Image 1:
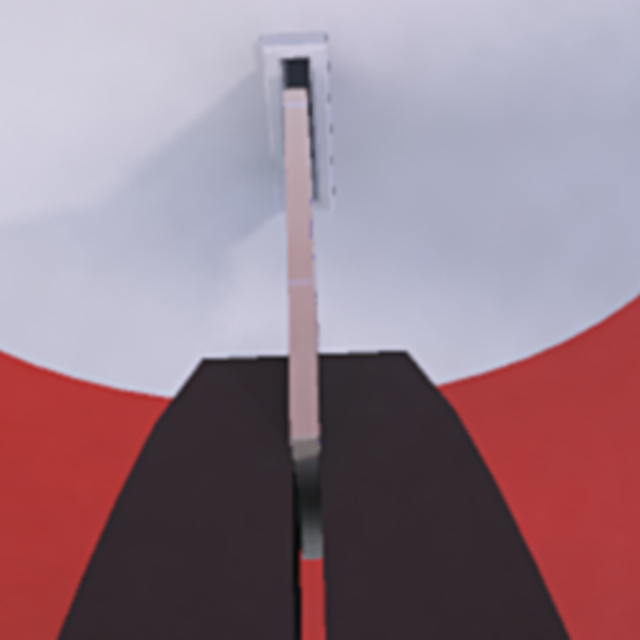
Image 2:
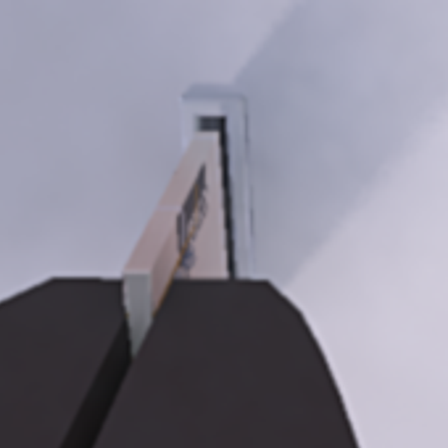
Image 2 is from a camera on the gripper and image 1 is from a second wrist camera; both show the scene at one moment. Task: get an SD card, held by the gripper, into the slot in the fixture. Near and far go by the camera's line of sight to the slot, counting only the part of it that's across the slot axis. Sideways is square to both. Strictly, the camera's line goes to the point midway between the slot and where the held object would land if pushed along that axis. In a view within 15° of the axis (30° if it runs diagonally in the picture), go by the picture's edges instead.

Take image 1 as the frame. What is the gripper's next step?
It's lined up and straight, so slide it straight in.

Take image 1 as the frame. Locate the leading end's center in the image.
[300, 162]

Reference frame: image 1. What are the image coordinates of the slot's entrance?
[300, 136]

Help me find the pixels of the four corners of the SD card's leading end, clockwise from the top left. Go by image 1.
[283, 88], [306, 87], [314, 227], [294, 228]

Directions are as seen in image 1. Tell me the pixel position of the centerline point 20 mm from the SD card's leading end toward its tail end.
[305, 359]

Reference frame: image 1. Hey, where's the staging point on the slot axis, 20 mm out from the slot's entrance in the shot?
[305, 326]

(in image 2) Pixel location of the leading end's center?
[215, 249]

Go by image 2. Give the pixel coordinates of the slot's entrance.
[219, 236]

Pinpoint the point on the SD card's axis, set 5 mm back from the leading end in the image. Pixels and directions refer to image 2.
[206, 270]

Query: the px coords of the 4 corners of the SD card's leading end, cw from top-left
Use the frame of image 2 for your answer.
[196, 130], [218, 131], [233, 359], [212, 359]

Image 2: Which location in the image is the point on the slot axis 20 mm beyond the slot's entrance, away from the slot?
[183, 326]

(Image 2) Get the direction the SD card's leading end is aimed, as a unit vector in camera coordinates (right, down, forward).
[0.01, -0.41, 0.91]

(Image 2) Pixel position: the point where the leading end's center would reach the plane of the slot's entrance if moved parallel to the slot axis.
[220, 236]

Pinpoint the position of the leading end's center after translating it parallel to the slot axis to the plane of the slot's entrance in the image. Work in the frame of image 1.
[299, 135]

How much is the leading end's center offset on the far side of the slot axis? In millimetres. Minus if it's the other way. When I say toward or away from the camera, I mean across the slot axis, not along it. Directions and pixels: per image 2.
0.0

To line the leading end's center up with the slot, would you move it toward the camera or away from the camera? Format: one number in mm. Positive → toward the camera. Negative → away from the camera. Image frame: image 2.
0.0
